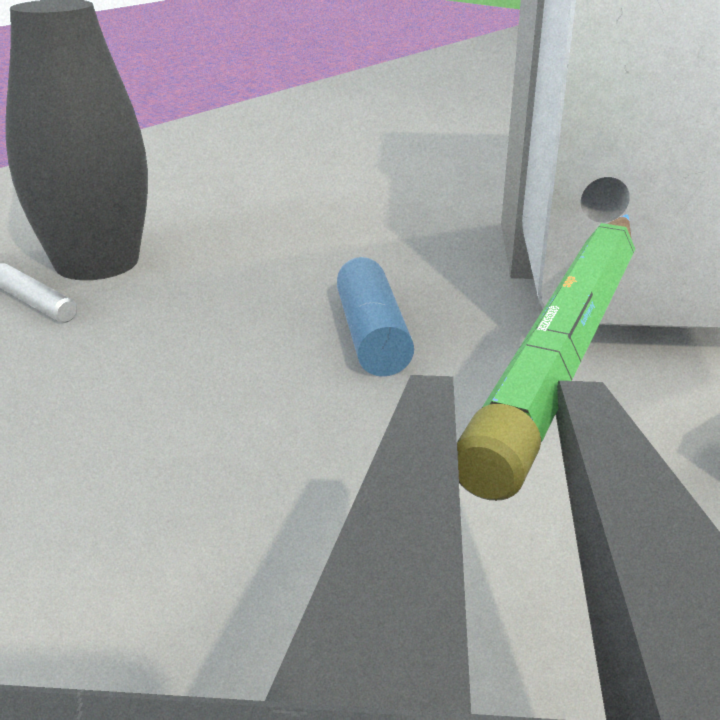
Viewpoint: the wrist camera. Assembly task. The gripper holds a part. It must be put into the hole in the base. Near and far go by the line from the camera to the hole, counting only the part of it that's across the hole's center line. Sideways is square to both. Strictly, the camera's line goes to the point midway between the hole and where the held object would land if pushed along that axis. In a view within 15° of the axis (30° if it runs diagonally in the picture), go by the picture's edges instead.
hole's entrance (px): (605, 200)
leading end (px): (626, 216)
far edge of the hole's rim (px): (614, 219)
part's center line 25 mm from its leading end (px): (602, 259)
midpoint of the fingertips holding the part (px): (503, 390)
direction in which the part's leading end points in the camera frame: [0.42, -0.45, 0.79]
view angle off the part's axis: 21°
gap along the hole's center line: 0.0091 m
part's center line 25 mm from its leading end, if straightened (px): (651, 267)

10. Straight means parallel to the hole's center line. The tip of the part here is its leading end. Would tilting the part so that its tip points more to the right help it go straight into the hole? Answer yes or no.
no

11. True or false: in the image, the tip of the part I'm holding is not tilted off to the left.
True

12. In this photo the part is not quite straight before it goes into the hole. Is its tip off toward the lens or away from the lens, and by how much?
Away from the lens, 12°

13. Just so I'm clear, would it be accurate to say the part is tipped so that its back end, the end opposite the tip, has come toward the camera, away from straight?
Yes

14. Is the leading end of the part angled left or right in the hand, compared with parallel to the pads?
right

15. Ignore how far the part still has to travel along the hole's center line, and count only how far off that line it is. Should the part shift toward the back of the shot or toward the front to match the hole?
Toward the front

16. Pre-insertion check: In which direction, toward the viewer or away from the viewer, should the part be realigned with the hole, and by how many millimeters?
Toward the viewer, 1.6 mm
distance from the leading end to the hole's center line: 0.0029 m
